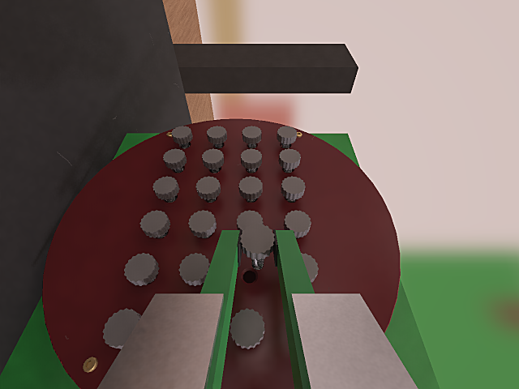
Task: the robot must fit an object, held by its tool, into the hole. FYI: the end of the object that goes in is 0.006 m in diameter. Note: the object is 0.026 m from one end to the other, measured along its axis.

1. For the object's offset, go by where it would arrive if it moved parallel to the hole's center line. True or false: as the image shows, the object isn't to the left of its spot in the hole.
True
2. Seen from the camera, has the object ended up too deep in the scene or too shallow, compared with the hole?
Too deep
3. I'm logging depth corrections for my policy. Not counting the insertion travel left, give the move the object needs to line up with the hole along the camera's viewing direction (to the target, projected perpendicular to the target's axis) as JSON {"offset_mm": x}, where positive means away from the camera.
{"offset_mm": -2.9}
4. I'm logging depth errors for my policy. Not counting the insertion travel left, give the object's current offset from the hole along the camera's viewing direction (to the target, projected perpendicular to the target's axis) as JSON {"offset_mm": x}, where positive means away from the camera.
{"offset_mm": 2.9}
